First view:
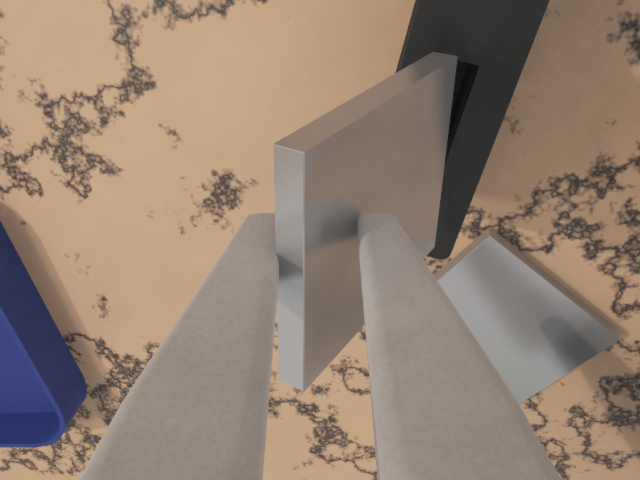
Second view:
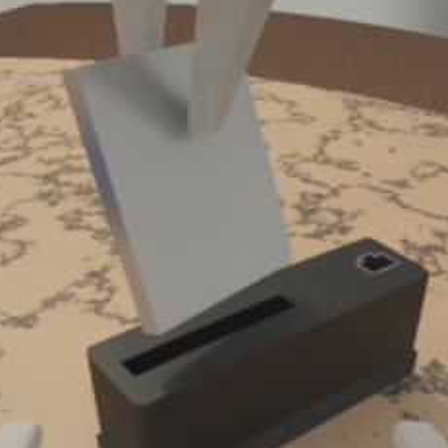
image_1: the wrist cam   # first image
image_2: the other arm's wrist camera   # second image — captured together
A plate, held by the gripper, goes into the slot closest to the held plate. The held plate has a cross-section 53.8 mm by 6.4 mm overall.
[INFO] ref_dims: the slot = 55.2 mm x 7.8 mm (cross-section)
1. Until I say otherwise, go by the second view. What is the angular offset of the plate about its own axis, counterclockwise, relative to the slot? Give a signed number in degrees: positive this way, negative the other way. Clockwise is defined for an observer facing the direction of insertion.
11

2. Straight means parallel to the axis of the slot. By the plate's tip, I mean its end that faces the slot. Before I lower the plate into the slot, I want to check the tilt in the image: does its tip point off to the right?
Yes

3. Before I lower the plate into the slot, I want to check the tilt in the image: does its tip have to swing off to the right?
No

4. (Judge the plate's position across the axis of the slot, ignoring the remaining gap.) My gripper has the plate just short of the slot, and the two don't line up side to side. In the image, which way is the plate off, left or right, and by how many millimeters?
Right, 3.5 mm

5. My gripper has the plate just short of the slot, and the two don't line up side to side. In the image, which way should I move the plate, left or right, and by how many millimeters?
Left, 3.5 mm

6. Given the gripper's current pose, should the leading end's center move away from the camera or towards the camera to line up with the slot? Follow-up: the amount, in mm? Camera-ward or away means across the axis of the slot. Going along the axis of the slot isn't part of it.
Towards, 3.5 mm

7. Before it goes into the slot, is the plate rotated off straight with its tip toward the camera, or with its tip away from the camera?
It's rotated with its tip toward the camera.

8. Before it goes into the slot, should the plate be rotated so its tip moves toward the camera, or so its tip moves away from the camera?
It should be rotated so its tip moves away from the camera.
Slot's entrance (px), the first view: [433, 156]
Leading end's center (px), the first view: [434, 156]
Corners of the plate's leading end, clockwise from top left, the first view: [433, 51], [458, 55], [434, 246], [414, 240]
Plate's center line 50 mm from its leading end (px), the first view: [338, 239]
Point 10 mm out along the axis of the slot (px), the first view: [431, 172]
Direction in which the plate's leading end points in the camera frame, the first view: [0.52, -0.44, 0.73]
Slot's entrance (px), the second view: [212, 332]
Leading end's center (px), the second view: [224, 294]
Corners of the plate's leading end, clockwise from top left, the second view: [144, 334], [277, 261], [294, 261], [160, 335]
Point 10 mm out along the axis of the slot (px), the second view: [212, 302]
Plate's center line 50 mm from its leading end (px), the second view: [174, 116]
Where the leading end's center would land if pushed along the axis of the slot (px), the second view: [225, 324]
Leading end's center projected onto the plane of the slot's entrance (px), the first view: [435, 139]
